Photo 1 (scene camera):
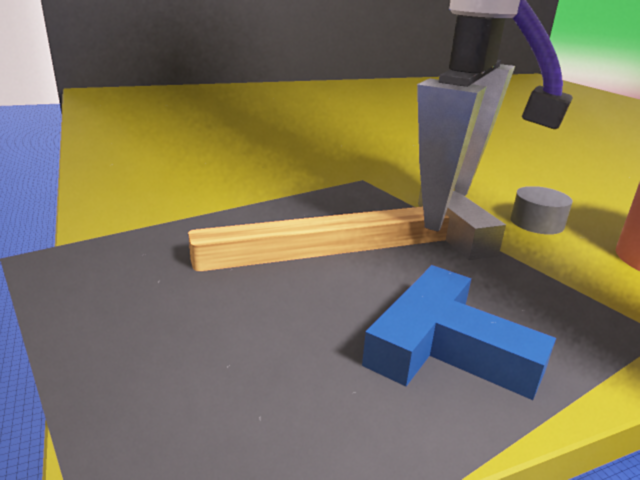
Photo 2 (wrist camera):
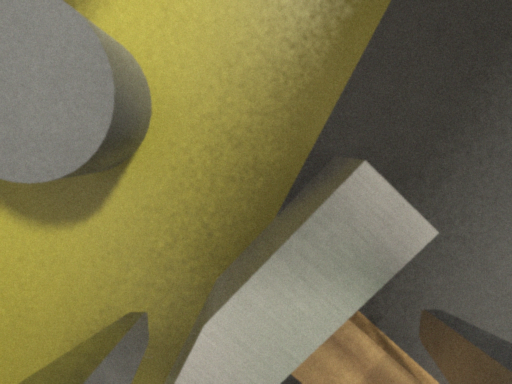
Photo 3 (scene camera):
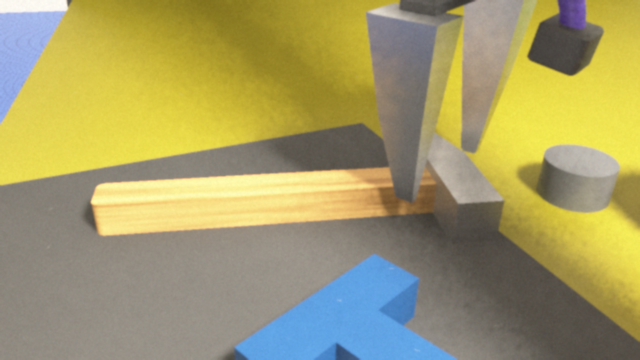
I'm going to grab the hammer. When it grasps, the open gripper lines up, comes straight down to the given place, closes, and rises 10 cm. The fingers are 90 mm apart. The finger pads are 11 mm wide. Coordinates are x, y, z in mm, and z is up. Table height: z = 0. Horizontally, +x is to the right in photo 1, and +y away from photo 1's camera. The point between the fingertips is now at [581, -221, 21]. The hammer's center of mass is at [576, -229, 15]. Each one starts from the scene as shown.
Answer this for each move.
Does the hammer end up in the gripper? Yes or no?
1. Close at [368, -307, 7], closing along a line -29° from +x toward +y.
No
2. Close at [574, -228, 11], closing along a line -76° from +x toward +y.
No
